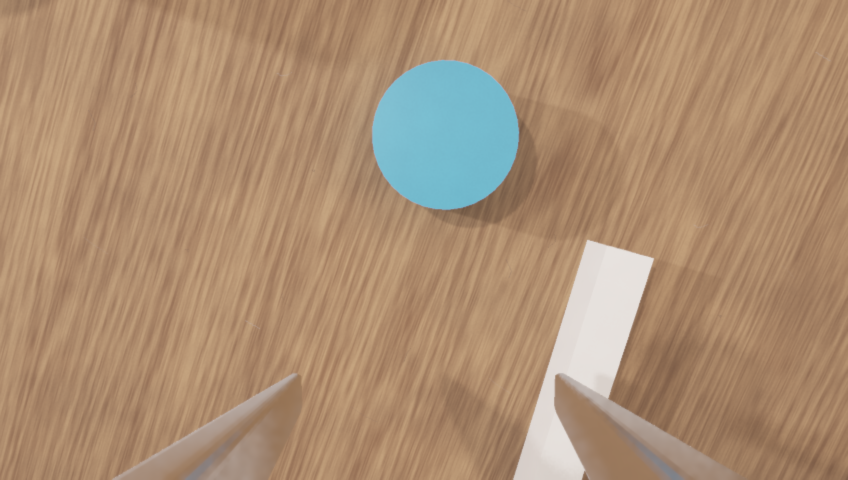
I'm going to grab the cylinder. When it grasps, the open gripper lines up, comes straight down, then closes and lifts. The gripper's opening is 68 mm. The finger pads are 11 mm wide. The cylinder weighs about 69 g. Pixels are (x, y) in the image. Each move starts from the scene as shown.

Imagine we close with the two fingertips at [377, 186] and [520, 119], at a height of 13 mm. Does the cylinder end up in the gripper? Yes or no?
Yes

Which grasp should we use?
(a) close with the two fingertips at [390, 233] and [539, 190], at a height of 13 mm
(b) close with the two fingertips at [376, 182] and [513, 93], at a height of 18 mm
(b)

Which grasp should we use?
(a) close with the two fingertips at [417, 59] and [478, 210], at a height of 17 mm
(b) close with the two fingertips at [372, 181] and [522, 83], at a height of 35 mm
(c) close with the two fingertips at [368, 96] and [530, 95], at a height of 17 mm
(a)

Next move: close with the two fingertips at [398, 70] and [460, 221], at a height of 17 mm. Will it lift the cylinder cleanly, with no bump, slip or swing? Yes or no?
Yes

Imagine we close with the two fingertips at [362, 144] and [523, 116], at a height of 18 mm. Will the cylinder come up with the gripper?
Yes.

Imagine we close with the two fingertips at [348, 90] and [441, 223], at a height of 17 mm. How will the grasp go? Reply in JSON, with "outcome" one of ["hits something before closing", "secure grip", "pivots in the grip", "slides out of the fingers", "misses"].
{"outcome": "slides out of the fingers"}
